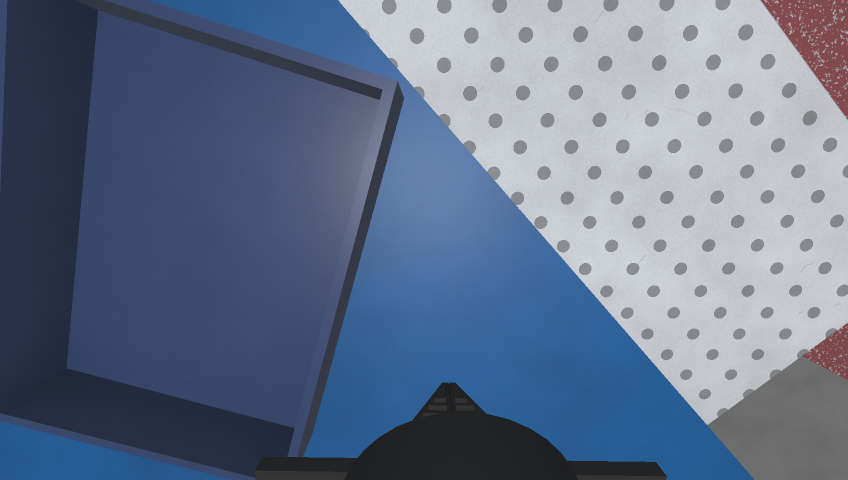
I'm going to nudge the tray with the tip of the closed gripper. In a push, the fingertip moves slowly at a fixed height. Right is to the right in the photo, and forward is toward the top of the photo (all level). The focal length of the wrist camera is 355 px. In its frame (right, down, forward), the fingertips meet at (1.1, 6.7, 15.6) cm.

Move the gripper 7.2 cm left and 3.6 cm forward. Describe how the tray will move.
It slides along with almost no turn.
